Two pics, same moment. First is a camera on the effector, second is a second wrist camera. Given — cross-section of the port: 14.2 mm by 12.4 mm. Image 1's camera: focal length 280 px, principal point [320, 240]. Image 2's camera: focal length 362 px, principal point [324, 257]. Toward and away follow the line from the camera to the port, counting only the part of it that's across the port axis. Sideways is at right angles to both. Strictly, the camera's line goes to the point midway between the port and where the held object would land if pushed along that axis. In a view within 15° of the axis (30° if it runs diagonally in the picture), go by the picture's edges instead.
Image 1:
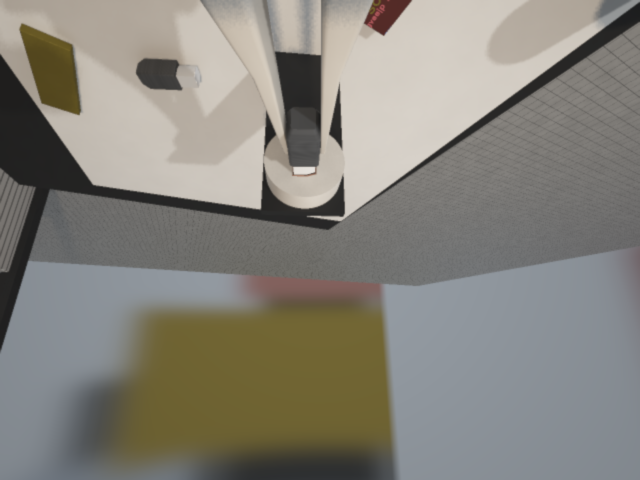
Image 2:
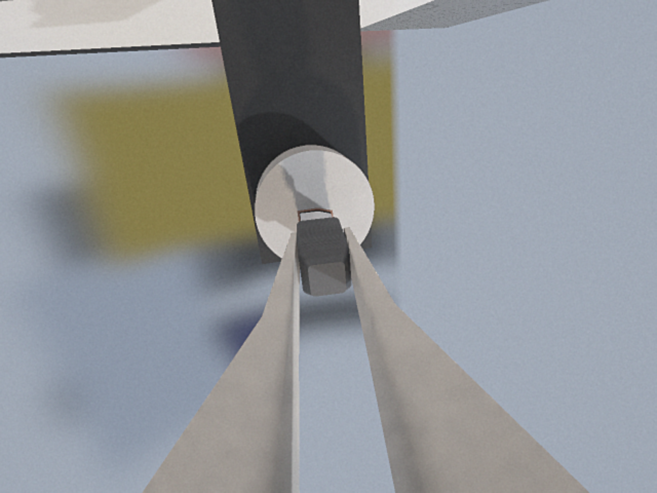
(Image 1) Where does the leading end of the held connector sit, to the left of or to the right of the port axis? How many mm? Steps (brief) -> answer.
Tip at [304, 166], port at [304, 167]
Gap along the axis ≈ 0.9 mm
Pushed straight in, it lands at [304, 167]
Its miss has a component of 0.0 px to the right
Scale that way ≈ 1.5 px/mm
Offset = 0.0 / 1.5 = 0.0 mm
=> 0.0 mm
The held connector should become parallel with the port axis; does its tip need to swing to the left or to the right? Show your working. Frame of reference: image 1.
Tip at [304, 166]
30 mm back along its center line: [304, 140]
If it were straight, that would be at [307, 137]
The difference has a component of 2.8 px to the left
At about 1.79 px/mm, that's 2.8 / 1.79 = 1.6 mm
Its back end leans asin(1.6 / 30) = 3° that way, so its tip points to the right
=> Left
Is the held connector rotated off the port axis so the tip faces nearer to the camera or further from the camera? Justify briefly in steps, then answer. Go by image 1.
If it were straight, the held connector would be seen about 32° from end-on
It's seen about 28° from end-on
Its back end leans 32 - 28 = 4° nearer to the camera, so its tip points further from the camera
=> Further
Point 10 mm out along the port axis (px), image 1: [305, 158]
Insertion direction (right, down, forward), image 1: [-0.10, 0.30, 0.95]
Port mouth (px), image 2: [316, 223]
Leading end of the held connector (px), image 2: [316, 223]
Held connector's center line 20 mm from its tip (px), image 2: [320, 242]
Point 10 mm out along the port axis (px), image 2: [319, 230]
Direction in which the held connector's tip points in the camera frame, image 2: [-0.09, -0.47, 0.88]
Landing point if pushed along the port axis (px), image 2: [316, 223]
